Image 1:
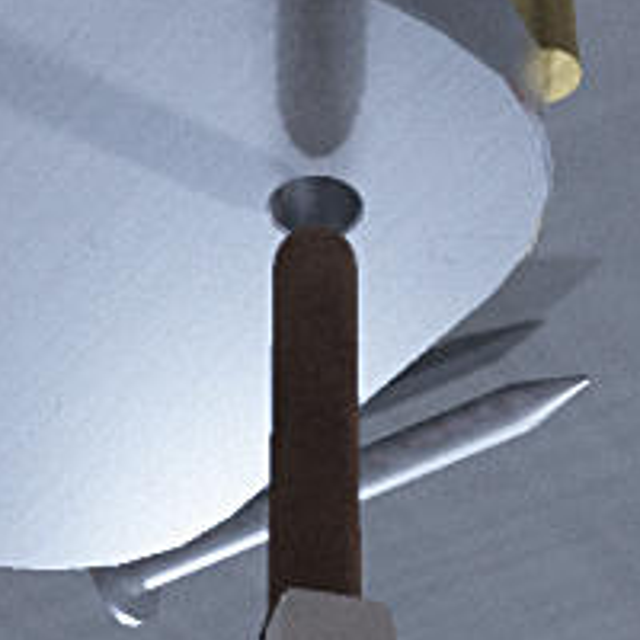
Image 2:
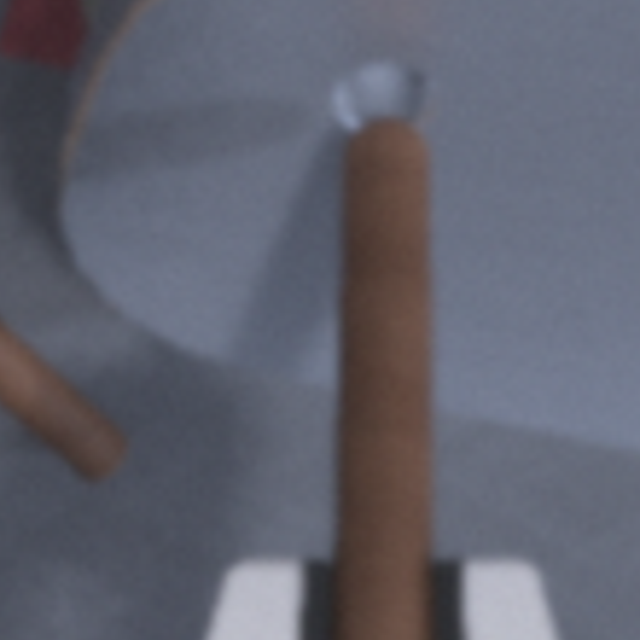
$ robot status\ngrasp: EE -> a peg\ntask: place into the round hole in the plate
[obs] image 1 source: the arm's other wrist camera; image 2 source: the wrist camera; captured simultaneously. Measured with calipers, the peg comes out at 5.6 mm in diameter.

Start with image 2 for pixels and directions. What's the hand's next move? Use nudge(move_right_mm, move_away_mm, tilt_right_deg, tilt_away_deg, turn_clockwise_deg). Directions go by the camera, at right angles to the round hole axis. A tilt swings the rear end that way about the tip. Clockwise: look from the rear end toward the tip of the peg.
nudge(-0.1, 0.0, 0, 0, 0)
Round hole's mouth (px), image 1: (315, 208)
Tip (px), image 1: (315, 235)
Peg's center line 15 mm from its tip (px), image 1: (314, 417)
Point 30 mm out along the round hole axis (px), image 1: (314, 588)
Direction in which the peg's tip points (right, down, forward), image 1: [0.01, -0.78, 0.63]
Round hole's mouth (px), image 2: (386, 100)
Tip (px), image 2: (386, 128)
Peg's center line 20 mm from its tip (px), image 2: (384, 386)
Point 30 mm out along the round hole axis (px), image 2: (382, 497)
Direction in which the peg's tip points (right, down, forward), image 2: [0.01, -0.78, 0.63]
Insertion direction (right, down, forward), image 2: [0.01, -0.78, 0.63]
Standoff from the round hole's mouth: 2.3 mm
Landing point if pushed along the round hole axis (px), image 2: (386, 100)
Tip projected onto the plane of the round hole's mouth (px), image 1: (315, 209)
